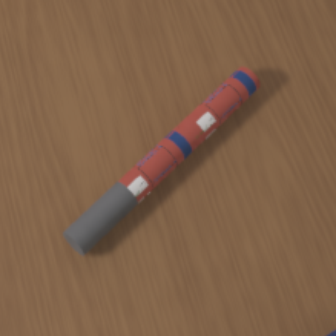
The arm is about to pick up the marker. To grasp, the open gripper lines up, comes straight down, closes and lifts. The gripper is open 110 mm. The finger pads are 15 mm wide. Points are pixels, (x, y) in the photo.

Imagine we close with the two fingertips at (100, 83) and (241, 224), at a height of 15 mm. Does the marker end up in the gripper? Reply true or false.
false
